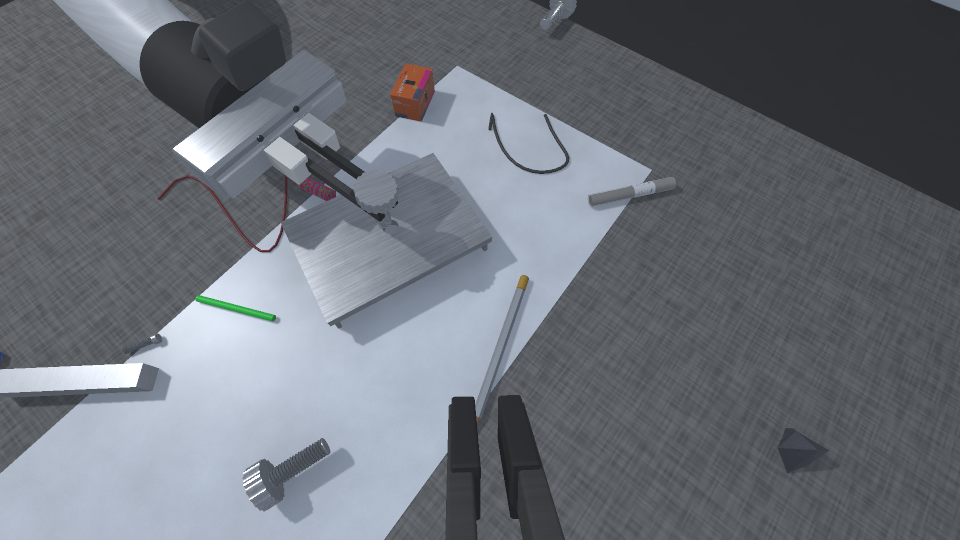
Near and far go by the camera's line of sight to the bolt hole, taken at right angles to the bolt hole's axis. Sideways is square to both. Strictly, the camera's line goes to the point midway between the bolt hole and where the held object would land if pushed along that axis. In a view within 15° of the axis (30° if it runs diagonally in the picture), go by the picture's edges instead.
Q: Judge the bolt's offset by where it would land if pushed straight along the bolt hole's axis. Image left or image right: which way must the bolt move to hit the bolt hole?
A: Image right

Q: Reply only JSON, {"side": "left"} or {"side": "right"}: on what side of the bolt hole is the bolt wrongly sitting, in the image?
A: {"side": "left"}

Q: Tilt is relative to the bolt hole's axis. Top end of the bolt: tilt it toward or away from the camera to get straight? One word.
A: away

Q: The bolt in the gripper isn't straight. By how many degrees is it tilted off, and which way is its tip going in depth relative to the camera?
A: 5°, tip away from the camera

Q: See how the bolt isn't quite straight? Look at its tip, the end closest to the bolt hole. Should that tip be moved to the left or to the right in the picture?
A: Right

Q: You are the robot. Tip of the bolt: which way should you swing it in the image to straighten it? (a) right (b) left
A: a

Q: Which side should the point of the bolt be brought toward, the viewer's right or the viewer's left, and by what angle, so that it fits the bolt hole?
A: The viewer's right, 3°
